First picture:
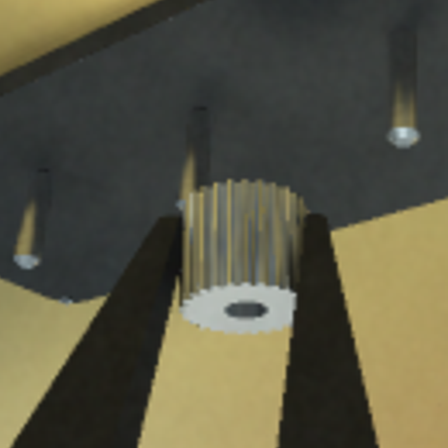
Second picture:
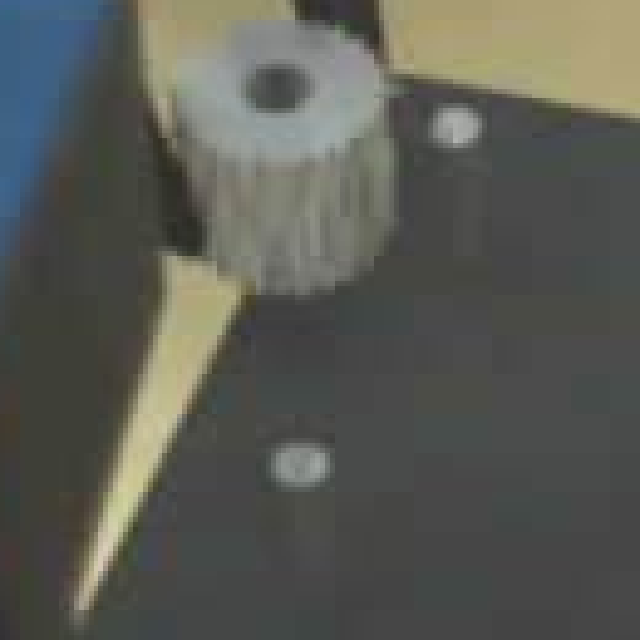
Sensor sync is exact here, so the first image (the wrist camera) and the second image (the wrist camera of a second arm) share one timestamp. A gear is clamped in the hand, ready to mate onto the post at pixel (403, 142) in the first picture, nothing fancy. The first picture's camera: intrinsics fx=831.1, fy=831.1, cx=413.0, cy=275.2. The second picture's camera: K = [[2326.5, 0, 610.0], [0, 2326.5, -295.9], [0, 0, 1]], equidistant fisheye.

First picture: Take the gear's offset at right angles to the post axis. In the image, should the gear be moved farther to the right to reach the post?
Yes
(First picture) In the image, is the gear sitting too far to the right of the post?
No
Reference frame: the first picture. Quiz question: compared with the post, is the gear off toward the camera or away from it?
Away from it
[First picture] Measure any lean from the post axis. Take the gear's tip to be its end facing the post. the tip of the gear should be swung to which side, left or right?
right
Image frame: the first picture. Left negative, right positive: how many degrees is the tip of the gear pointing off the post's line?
-4.4°
